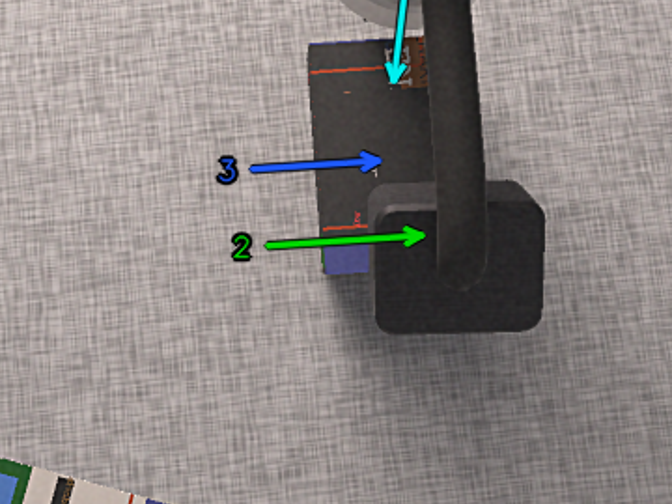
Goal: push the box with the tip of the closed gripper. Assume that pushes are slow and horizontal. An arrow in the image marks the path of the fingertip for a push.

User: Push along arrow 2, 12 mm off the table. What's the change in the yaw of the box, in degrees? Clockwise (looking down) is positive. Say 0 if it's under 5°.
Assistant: -39
